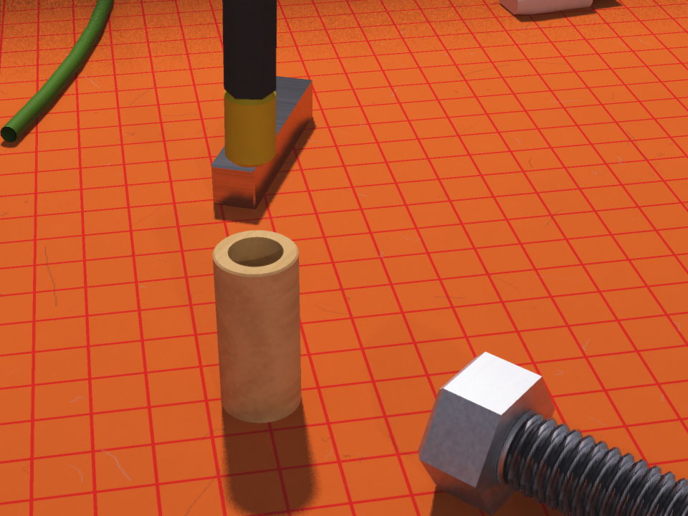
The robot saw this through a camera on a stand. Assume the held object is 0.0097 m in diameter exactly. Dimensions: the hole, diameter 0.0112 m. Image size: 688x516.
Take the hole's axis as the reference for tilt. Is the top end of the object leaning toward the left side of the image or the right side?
Right side
